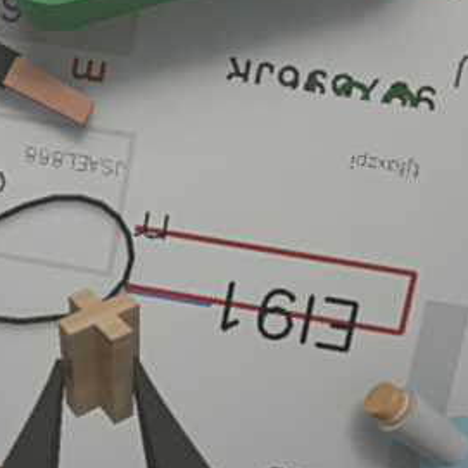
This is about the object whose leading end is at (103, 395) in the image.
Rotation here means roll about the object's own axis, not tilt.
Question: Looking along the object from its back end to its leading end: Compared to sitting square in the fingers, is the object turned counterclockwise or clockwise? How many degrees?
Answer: counterclockwise, 30.5°

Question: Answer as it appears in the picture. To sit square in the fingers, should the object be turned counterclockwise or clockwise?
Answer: clockwise

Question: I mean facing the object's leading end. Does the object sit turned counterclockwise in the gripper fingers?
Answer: no

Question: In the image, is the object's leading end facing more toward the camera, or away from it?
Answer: away

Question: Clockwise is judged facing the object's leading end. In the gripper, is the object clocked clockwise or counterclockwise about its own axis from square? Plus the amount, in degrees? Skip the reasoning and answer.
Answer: clockwise, 30.5°
